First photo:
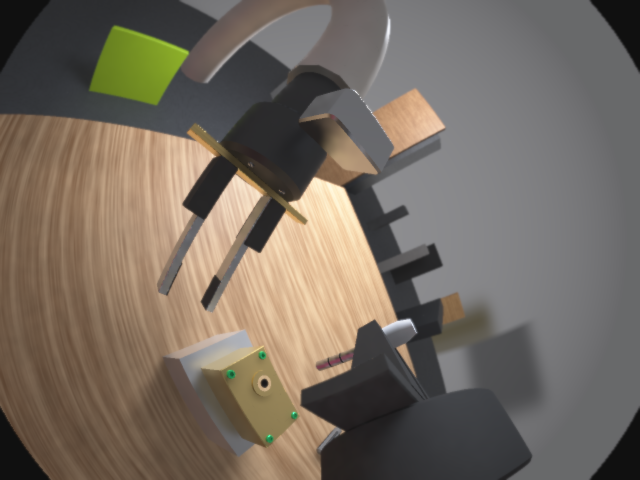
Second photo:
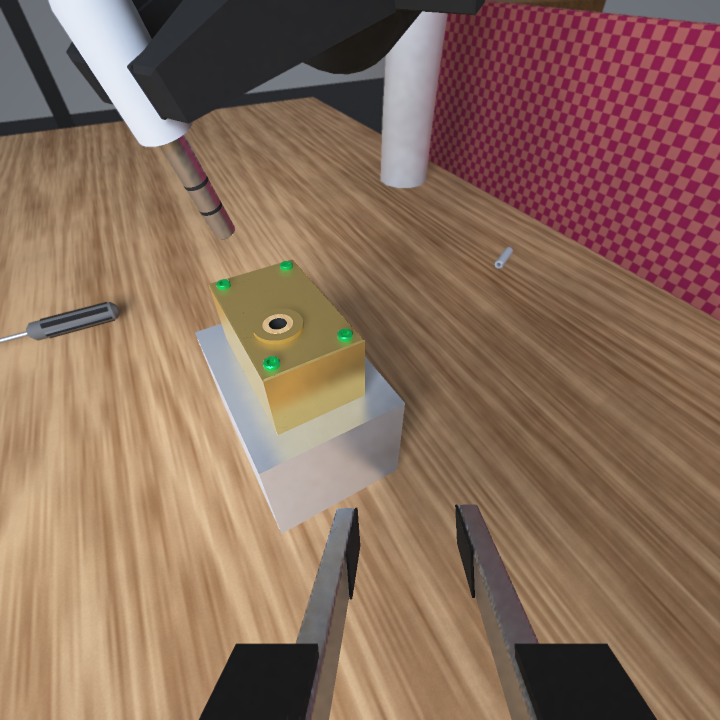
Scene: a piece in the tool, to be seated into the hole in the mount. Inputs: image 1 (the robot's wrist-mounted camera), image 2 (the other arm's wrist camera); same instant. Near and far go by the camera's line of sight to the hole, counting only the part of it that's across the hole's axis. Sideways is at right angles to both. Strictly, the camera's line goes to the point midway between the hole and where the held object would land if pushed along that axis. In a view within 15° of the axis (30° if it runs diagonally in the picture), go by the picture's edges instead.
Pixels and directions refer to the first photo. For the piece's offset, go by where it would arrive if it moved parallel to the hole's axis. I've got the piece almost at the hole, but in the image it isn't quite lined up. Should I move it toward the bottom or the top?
bottom

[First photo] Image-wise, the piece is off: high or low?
High

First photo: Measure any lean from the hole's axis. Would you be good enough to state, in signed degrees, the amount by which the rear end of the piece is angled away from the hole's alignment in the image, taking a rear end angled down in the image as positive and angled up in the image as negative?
-13°

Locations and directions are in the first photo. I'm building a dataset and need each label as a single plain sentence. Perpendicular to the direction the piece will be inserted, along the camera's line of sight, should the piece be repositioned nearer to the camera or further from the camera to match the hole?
It should be repositioned nearer to the camera.

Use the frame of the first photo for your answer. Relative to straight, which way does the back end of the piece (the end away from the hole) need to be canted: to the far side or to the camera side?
Camera side

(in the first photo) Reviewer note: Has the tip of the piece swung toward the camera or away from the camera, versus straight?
The tip has swung 9° toward the camera.
